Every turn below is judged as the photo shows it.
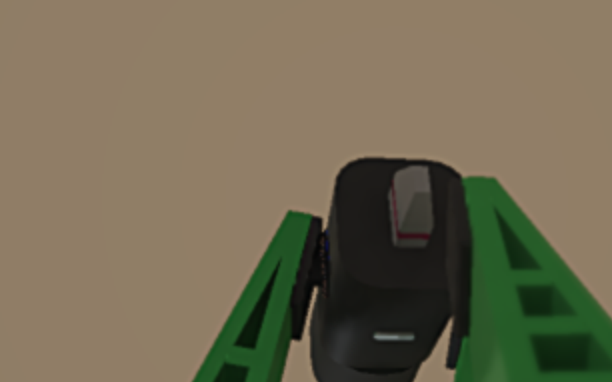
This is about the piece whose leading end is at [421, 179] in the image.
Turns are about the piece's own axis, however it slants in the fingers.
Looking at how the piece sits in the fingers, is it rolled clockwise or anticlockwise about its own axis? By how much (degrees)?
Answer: 14 deg anticlockwise
